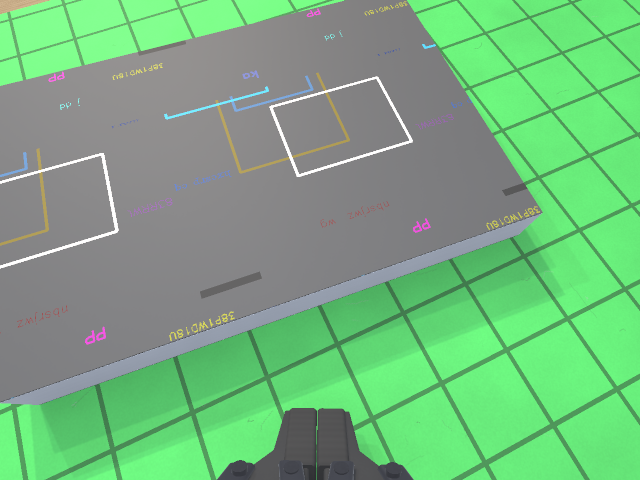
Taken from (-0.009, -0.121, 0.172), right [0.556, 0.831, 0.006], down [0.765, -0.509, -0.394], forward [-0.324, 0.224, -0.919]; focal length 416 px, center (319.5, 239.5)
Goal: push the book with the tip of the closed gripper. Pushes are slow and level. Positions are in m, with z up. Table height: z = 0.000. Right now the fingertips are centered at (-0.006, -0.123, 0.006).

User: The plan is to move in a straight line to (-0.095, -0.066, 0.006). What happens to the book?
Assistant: It slides, and turns counterclockwise by about 15° (seen from above).

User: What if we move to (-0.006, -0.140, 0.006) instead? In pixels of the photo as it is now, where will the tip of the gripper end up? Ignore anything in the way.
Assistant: (278, 458)

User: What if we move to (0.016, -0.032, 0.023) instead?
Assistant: (563, 332)

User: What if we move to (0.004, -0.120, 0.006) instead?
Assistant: (339, 450)
